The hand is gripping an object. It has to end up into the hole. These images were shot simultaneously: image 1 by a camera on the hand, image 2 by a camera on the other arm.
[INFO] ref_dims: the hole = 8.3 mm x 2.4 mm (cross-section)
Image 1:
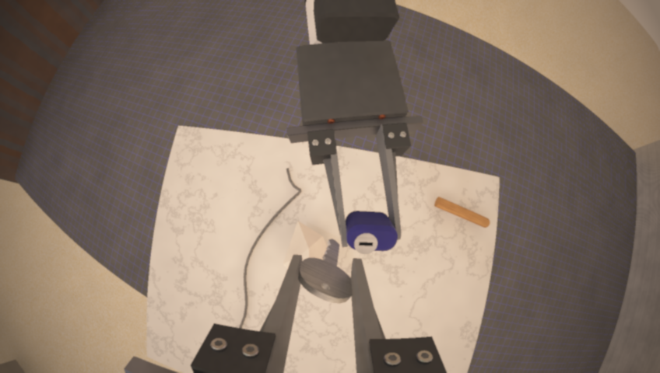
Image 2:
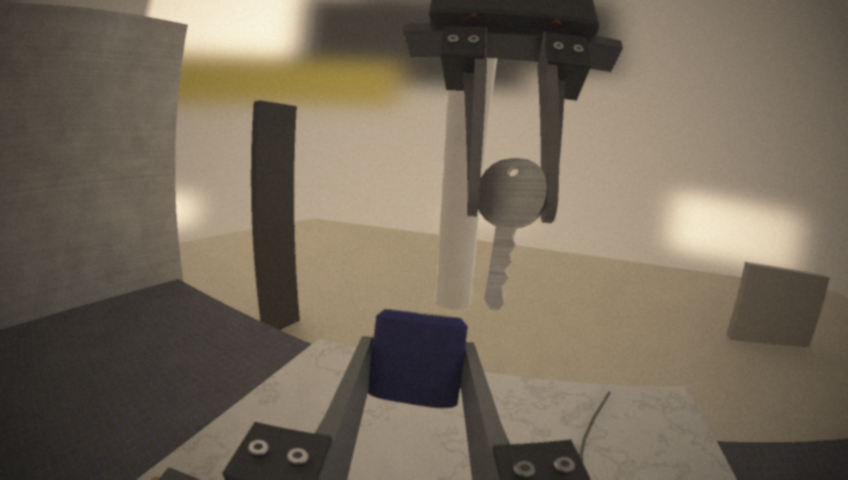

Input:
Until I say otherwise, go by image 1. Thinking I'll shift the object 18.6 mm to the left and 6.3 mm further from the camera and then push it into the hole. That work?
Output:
Not yet. That move goes the wrong way. Tilt the object's back end 3.9° to the right, pivoting on its tip. Turn it 22.8° anticlockwise, as seen from its back end. Shift the object 18.6 mm to the right and 6.3 mm further from the camera. Then slide it straight in.
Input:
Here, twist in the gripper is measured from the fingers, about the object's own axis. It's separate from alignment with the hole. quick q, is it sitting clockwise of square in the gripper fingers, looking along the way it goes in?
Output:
yes
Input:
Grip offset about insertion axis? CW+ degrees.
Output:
+22.8°
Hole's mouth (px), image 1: [365, 243]
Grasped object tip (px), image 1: [333, 240]
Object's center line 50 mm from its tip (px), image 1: [323, 291]
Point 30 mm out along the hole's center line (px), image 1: [372, 269]
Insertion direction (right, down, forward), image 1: [0.02, -0.22, 0.98]
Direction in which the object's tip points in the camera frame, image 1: [0.09, -0.22, 0.97]
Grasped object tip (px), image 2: [494, 310]
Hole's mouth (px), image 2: [435, 314]
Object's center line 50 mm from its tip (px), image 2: [514, 169]
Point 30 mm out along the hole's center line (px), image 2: [445, 228]
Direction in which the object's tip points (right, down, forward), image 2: [-0.18, 0.97, -0.17]
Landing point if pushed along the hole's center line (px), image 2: [493, 321]
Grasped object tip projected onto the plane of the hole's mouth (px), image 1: [333, 238]
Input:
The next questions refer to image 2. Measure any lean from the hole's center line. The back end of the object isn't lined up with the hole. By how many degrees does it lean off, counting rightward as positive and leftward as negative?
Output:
+3.9°
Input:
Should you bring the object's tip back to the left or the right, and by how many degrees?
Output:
The right, 3.9°
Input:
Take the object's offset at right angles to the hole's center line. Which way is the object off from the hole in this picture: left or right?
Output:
right
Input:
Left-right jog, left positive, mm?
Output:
19.4 mm
